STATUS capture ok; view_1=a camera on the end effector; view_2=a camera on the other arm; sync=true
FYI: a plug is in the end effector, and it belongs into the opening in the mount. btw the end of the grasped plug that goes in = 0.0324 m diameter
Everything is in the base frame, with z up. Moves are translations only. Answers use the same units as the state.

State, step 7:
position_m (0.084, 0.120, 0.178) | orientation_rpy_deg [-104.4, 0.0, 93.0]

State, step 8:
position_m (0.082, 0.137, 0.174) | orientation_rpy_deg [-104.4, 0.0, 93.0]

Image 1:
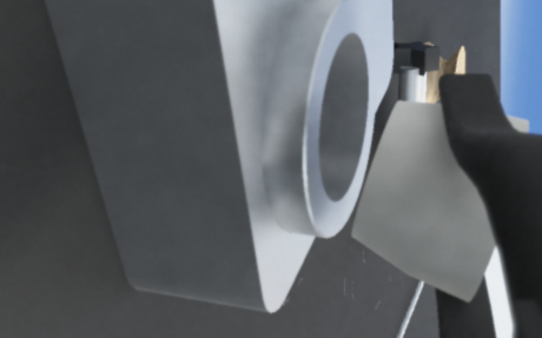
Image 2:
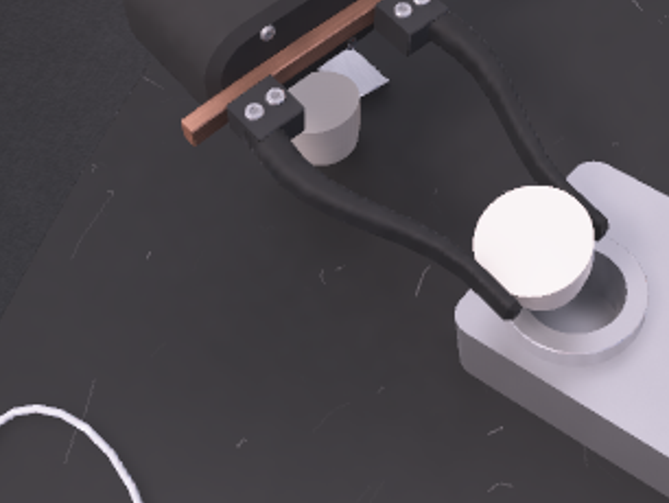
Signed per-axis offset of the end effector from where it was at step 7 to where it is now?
(-0.002, 0.017, -0.004)
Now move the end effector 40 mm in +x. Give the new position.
(0.122, 0.137, 0.174)
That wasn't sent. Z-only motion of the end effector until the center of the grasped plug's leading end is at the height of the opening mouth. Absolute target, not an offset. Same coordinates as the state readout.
(0.082, 0.137, 0.166)
